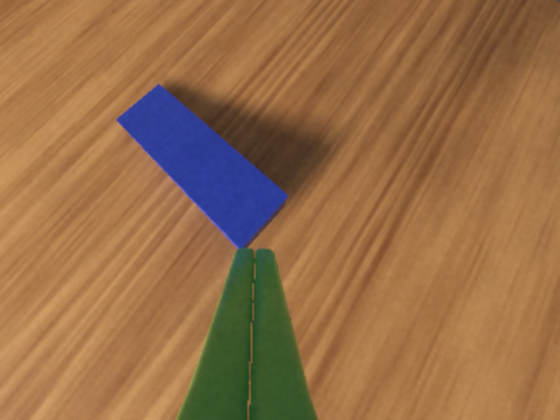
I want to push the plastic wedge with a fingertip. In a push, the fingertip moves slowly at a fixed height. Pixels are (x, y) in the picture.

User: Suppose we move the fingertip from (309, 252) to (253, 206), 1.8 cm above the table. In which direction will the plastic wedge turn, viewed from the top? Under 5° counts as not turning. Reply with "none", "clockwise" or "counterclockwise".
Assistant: none
